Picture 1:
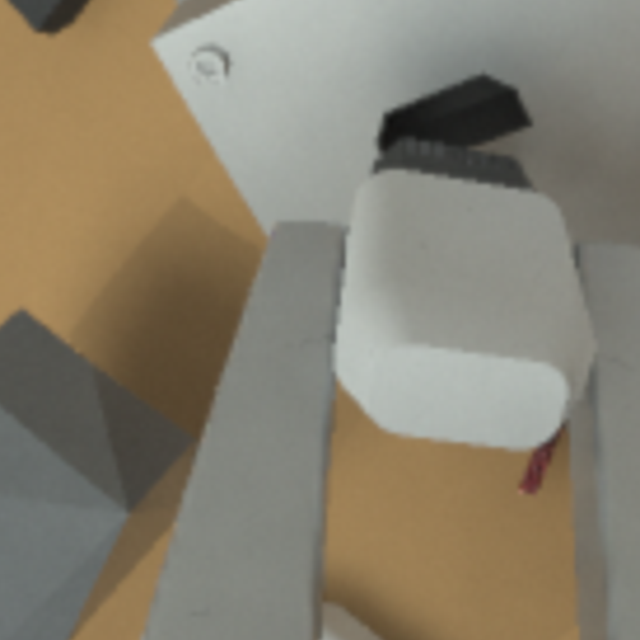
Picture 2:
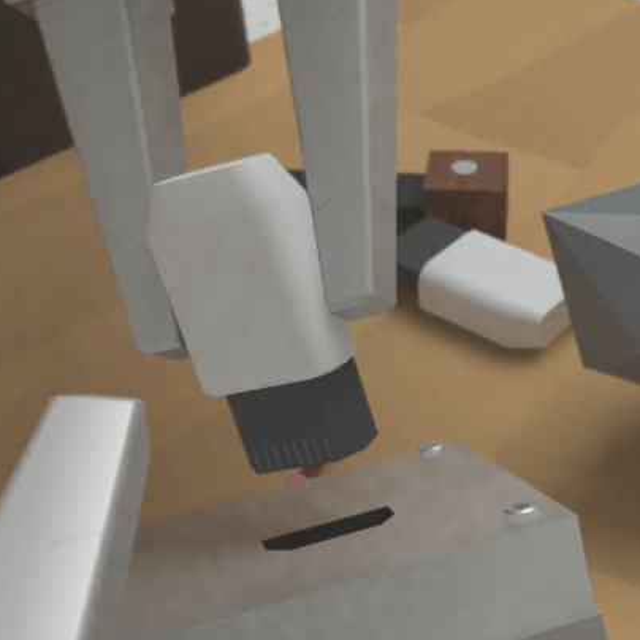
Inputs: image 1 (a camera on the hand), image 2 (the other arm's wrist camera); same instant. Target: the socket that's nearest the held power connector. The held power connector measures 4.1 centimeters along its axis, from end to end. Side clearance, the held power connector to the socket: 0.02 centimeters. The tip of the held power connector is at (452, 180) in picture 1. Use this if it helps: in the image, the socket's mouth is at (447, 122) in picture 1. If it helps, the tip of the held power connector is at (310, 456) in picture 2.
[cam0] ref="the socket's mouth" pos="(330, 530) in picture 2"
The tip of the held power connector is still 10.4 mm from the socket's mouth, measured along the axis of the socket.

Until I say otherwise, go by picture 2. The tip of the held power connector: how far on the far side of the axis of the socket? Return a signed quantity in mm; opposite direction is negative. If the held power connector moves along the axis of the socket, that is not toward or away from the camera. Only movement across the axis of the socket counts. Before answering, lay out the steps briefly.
Picture 2: tip at (310, 456), socket at (330, 530)
Picture 1: tip at (452, 180), socket at (447, 122)
Let g be the gap along the axis, d the offset away from picture 2's camera, and s the offset to the right in picture 2
s ≈ -0.4 mm
In picture 2 it looks 10.6 mm out along the axis: 0.96 g + 0.27 d = 10.6
In picture 1 it looks 6.2 mm out along the axis: 0.45 g + 0.82 d + 0.35 s = 6.2
Solving: g = 10.5 mm, d = 2.0 mm
=> 2.0
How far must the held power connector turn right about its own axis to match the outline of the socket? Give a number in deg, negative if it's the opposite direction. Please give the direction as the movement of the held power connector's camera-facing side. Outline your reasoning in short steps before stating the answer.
Across its tip, its midline runs from (253, 466) to (368, 446)
Matched to the socket, that would run from (247, 479) to (371, 434)
So it's rolled about 35° left
=> 35
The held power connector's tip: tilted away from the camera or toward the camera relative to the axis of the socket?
away
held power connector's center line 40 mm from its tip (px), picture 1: (467, 392)
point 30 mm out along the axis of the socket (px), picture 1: (433, 268)
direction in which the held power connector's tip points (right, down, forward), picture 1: [-0.11, -0.43, 0.89]
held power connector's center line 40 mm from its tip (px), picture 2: (213, 175)
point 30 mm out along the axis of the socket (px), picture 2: (281, 319)
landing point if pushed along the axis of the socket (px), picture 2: (326, 527)
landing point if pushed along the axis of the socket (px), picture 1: (456, 136)
